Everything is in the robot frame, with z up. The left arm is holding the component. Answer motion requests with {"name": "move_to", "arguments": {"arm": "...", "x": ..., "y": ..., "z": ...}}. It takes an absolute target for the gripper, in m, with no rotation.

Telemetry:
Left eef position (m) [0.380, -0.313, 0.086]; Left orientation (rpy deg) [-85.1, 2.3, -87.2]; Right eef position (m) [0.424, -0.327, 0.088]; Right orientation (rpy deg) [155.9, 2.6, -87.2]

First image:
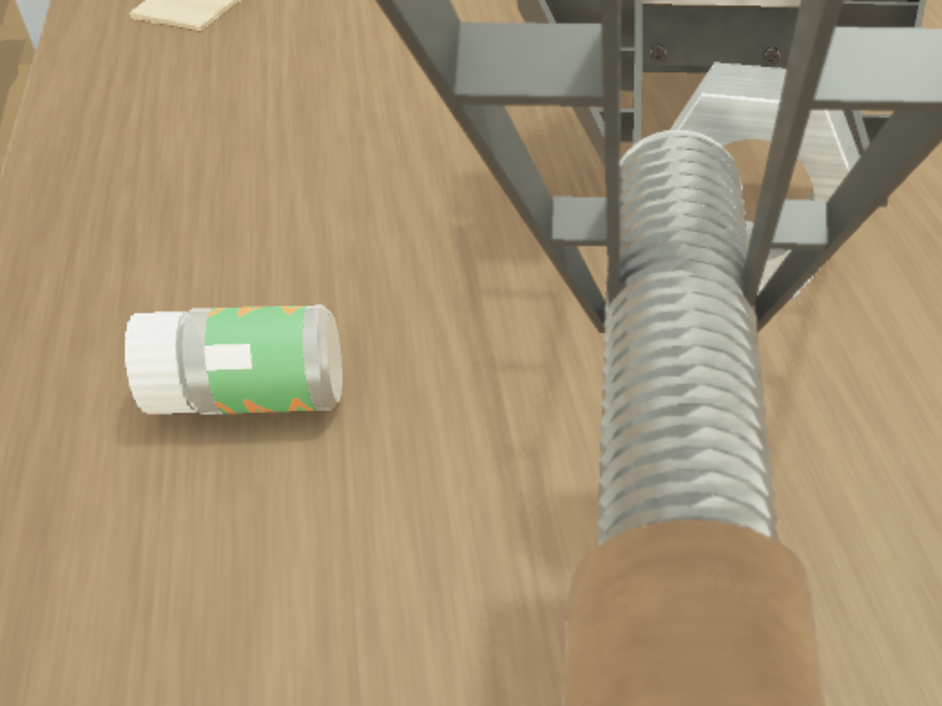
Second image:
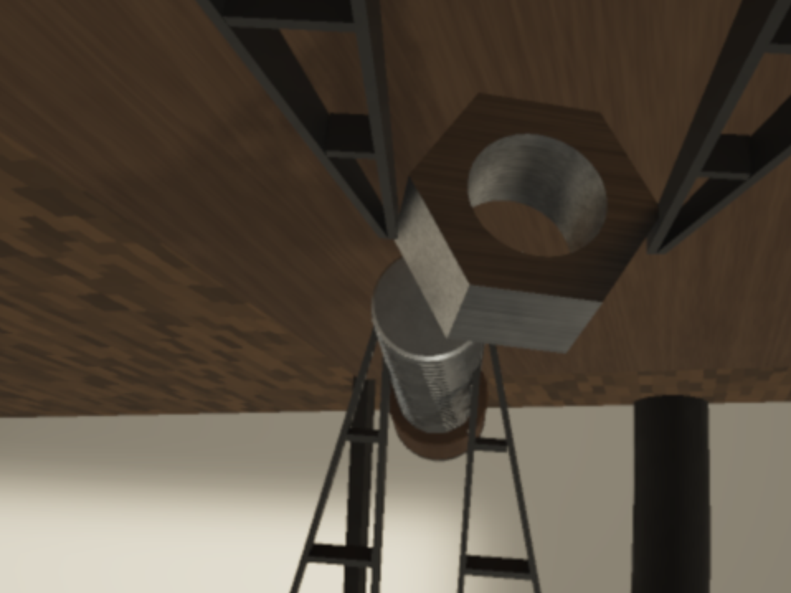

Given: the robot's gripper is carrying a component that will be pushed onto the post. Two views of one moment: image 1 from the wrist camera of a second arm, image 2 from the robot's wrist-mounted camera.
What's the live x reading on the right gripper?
0.424 m
